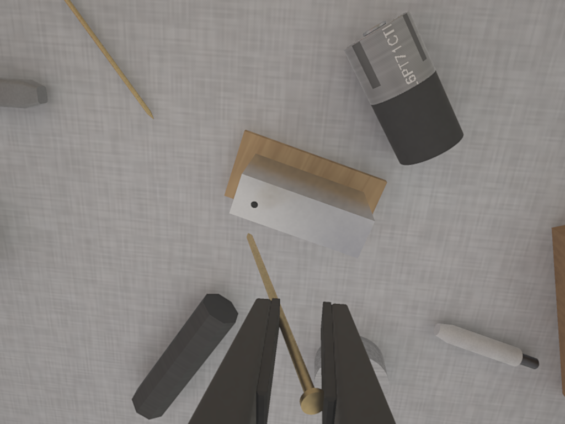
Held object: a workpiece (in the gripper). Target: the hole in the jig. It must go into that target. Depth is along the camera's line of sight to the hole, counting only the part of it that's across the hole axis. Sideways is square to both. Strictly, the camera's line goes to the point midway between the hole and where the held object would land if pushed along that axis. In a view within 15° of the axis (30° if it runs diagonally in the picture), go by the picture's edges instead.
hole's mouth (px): (254, 204)
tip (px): (248, 233)
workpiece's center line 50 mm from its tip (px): (281, 318)
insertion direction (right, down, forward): [0.08, -0.33, 0.94]
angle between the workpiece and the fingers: 18 deg
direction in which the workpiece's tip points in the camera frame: [-0.22, -0.32, 0.92]
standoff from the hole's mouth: 15.5 mm
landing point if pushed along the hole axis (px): (254, 216)

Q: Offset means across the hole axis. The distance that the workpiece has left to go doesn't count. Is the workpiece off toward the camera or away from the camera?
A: away from the camera

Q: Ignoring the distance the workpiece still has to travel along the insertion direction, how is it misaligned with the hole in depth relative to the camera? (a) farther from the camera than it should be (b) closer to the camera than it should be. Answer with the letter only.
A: a

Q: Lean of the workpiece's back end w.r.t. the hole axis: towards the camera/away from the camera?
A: towards

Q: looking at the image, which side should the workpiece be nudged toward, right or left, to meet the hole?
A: left

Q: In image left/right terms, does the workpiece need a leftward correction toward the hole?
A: Yes

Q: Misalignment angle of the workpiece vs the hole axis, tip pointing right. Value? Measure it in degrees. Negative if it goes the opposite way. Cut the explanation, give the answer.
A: -16

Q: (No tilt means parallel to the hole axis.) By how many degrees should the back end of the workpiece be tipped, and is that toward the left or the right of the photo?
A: 16°, toward the left.
